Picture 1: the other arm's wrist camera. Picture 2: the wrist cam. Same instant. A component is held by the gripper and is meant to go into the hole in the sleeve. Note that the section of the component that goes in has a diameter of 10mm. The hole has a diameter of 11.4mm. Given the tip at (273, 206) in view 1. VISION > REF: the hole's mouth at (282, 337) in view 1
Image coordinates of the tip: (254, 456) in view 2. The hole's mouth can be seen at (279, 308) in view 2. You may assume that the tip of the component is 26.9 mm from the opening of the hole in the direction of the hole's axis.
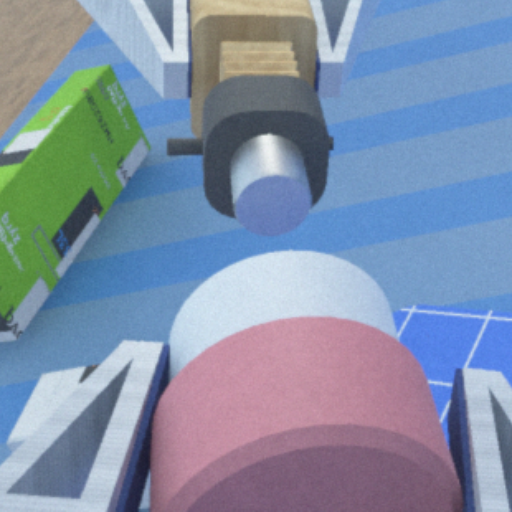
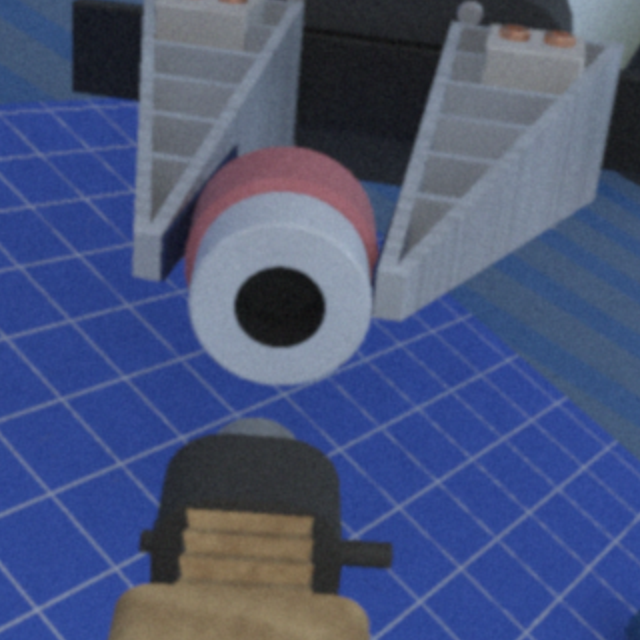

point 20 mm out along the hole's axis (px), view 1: (265, 218)
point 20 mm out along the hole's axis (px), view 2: (275, 394)
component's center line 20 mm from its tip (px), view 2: (244, 588)
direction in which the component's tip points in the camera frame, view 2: [-0.01, -0.40, 0.92]
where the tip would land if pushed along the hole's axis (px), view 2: (264, 330)
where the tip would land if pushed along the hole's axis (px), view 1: (297, 361)
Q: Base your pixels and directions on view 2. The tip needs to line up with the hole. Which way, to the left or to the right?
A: right
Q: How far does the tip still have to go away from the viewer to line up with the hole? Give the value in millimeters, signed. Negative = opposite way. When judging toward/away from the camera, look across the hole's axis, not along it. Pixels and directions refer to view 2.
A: -3.3
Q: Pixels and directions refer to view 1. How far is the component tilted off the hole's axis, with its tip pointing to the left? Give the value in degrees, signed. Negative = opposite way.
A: 0
